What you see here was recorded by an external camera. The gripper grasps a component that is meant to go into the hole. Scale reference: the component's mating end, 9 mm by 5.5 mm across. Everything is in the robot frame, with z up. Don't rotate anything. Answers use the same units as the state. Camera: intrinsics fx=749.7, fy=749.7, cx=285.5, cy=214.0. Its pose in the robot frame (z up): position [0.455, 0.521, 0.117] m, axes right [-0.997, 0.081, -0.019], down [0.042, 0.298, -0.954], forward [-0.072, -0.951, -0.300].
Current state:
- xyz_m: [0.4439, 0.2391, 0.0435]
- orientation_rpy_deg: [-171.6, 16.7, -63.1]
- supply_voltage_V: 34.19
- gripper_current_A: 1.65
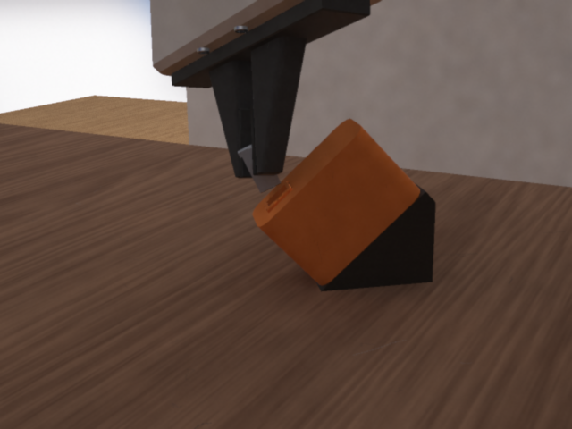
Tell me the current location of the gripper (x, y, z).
[0.4439, 0.2391, 0.0435]
